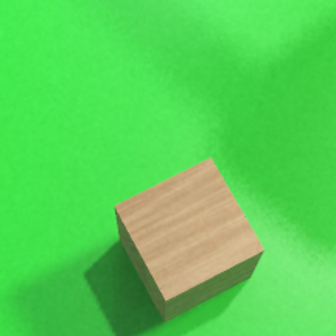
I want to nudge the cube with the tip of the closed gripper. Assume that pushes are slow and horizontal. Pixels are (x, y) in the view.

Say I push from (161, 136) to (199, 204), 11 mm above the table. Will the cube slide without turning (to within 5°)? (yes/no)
no
